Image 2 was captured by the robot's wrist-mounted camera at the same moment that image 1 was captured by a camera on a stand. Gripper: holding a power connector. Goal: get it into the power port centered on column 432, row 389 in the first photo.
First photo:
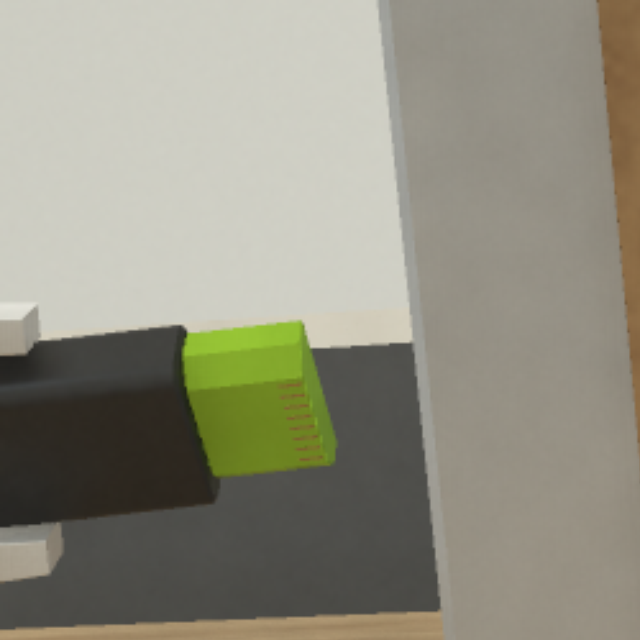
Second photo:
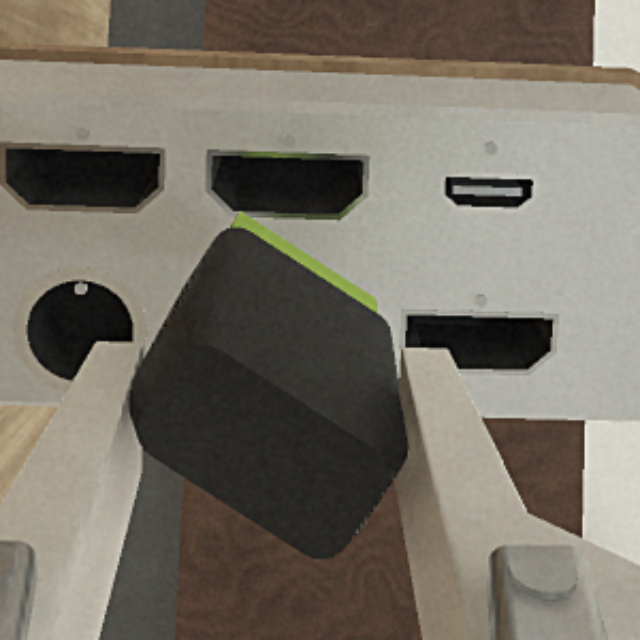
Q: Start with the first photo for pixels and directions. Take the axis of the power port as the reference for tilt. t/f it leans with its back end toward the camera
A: false
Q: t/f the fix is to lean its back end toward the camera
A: true
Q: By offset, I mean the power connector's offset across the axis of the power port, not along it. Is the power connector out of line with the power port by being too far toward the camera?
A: Yes
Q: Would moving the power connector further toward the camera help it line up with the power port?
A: No
